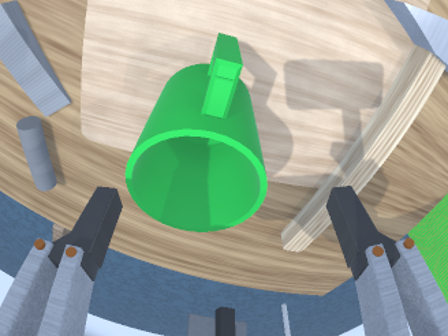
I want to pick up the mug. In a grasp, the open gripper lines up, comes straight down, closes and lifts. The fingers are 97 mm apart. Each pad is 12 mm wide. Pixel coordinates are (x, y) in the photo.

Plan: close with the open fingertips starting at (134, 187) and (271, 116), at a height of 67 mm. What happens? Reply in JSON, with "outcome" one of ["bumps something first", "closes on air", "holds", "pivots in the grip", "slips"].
{"outcome": "holds"}
